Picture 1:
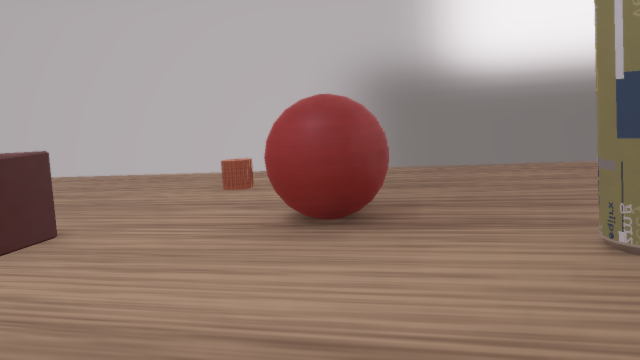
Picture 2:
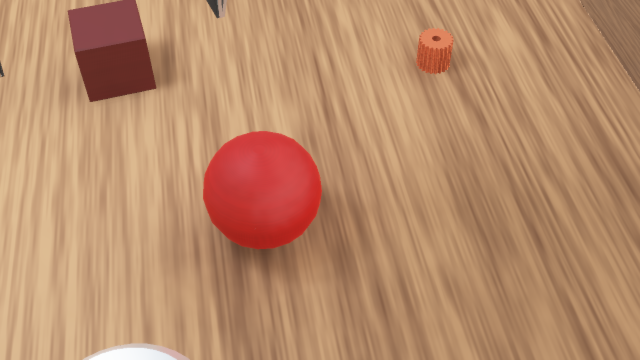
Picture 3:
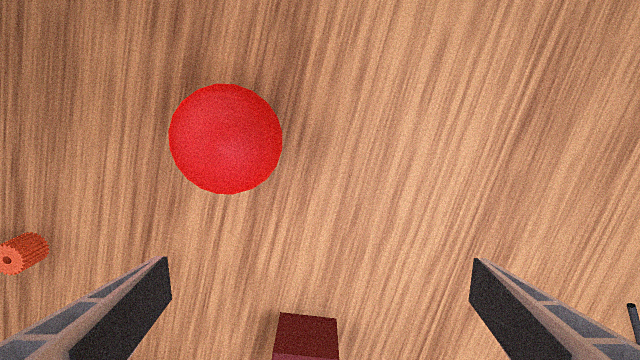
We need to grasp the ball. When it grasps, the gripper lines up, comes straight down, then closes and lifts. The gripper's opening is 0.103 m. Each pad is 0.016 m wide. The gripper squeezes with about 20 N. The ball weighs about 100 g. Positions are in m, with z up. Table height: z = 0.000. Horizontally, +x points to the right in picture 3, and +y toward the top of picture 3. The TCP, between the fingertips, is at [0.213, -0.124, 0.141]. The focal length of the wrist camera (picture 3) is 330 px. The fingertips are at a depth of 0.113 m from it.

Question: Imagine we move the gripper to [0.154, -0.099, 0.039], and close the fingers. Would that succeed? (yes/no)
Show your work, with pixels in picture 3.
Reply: Open fingertips: [143, 156] and [308, 157]
Their height above the table: 0.039 m
Way in: clear.
The fingers overlap it by 0.029 m from their tips.
Width at the pads: 0.066 m
Once gripped, the pads press on it about 10° from head-on.
Weight: about 100 g
Center of mass: [228, 140], 0.010 m horizontally from the middle of where it's gripped
The pads can hold that.
Answer: yes
